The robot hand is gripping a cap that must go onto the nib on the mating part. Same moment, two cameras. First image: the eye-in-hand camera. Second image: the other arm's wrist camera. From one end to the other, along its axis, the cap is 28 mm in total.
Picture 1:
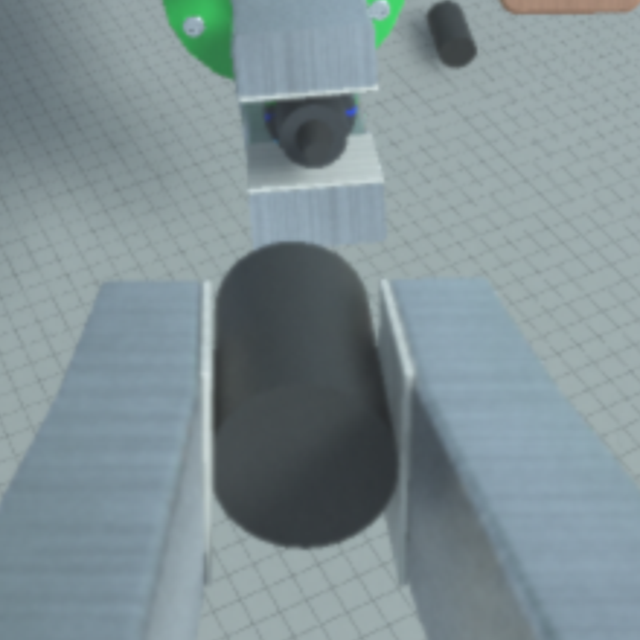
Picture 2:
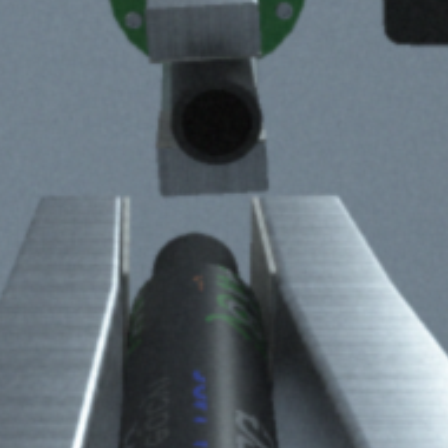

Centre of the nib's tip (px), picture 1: (317, 153)
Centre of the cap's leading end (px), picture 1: (291, 310)
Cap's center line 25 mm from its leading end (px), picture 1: (302, 446)
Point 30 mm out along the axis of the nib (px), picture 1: (332, 239)
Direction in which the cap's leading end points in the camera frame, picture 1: [0.03, -0.29, 0.96]
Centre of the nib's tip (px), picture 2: (195, 244)
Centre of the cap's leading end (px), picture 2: (216, 123)
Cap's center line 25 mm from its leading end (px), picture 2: (211, 77)
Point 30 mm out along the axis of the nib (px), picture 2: (193, 150)
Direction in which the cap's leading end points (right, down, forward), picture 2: [-0.04, 0.22, -0.97]
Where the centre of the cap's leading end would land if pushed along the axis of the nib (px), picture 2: (228, 288)
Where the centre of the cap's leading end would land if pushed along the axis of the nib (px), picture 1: (273, 129)
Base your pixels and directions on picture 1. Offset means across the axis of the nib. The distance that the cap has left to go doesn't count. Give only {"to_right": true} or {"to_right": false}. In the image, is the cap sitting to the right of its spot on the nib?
{"to_right": false}
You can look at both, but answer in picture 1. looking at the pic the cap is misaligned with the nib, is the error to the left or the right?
to the left
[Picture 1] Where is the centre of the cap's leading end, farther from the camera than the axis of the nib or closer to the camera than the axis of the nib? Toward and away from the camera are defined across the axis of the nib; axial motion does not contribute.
Closer
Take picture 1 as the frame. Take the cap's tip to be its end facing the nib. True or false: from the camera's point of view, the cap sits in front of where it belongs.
True
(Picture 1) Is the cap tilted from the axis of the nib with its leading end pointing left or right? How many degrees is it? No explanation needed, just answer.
Right, 1°
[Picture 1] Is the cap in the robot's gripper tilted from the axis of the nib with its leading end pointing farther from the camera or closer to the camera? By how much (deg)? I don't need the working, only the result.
Closer, 1°
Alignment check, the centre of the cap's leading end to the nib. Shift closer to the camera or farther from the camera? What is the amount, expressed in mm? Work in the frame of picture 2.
Closer, 6.2 mm
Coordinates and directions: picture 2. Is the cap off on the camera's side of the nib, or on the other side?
the other side
